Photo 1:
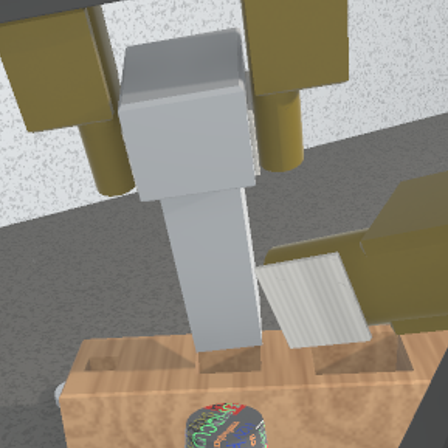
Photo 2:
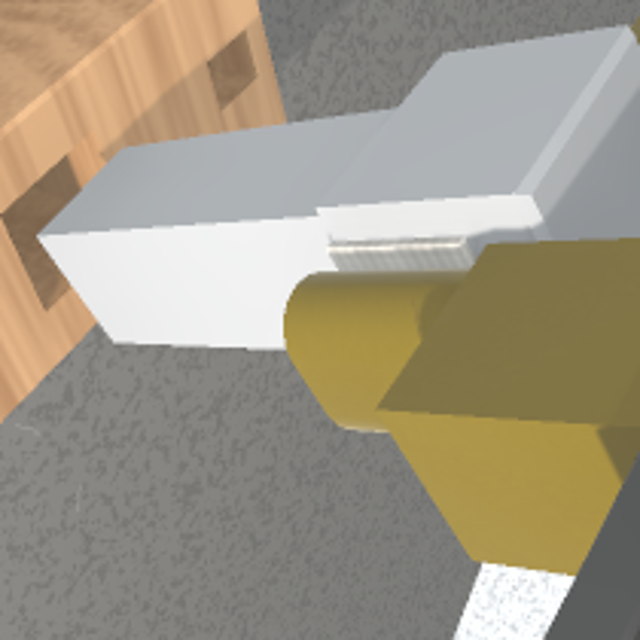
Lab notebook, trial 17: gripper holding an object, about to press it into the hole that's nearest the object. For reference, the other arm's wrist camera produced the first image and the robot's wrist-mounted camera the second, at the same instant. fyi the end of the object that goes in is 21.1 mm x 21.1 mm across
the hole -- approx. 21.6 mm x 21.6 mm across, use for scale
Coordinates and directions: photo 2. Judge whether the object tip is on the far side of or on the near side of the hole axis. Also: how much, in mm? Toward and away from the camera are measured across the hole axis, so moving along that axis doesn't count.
near side, 1.0 mm
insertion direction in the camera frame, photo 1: [0.09, 0.86, 0.50]
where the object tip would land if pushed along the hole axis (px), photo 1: [230, 358]
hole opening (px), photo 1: [228, 358]
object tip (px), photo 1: [228, 325]
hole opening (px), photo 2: [69, 222]
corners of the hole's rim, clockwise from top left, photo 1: [197, 346], [260, 343], [261, 371], [194, 374]
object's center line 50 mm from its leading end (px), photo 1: [204, 197]
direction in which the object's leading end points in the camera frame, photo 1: [0.19, 0.61, 0.77]
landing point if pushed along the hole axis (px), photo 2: [64, 222]
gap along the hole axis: 12.1 mm
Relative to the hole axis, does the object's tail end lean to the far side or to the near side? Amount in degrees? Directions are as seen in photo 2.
near side, 15.9°
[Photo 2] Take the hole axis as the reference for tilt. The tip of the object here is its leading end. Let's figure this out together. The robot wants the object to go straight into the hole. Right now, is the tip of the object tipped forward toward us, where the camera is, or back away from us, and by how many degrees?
Back away from us, 15.9 degrees.
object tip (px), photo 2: [117, 244]
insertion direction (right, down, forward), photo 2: [-0.82, -0.31, 0.48]
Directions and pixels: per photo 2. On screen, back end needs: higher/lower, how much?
Lower, 15.3°
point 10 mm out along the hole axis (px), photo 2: [112, 240]
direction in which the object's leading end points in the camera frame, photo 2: [-0.75, 0.02, 0.66]
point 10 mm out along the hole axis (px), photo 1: [226, 330]
